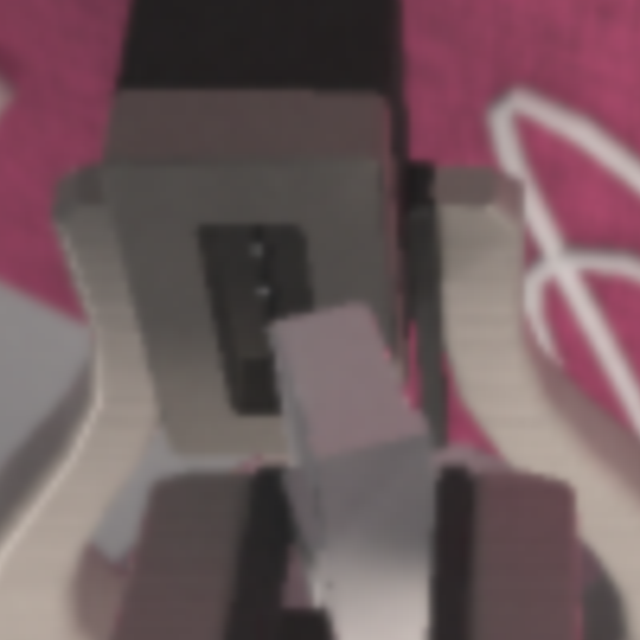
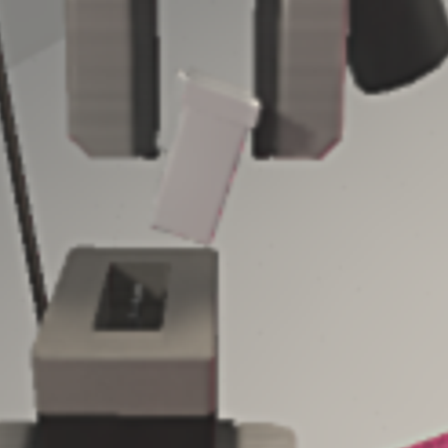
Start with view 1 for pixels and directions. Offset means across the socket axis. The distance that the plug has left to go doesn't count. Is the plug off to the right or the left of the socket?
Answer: It's off to the right.
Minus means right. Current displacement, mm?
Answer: -5 mm
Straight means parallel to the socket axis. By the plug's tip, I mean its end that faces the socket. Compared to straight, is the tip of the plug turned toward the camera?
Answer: No
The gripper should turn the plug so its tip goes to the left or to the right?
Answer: So the tip goes to the right.
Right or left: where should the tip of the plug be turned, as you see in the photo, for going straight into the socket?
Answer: right
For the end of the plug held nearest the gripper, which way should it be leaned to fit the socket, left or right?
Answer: left
